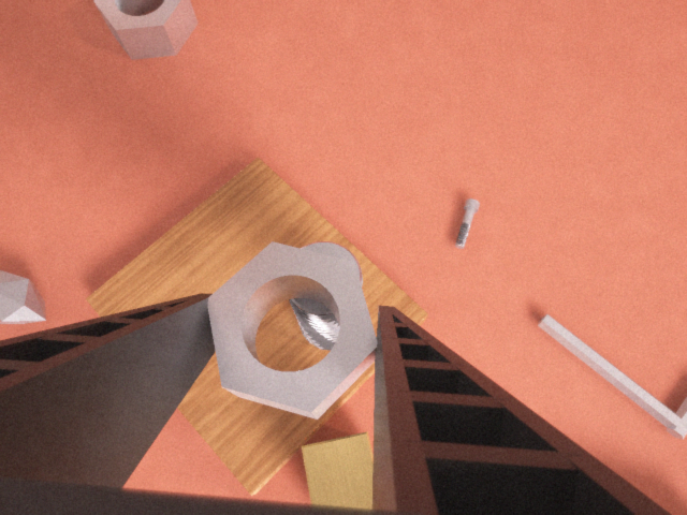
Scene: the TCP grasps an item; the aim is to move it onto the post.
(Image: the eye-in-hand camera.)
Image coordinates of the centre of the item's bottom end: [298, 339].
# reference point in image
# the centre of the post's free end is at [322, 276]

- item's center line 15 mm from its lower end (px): [293, 327]
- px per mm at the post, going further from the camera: 3.2
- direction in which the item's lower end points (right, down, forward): [0.02, 0.37, 0.93]
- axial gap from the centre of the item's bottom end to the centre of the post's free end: 1.3 mm
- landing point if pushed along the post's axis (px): [299, 340]
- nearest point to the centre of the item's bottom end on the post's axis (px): [322, 274]
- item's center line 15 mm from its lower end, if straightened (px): [293, 327]

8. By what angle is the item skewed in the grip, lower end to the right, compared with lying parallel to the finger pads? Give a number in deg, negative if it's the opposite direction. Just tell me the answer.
0

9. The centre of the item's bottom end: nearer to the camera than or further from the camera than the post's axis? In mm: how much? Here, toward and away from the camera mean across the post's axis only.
16.7 mm nearer
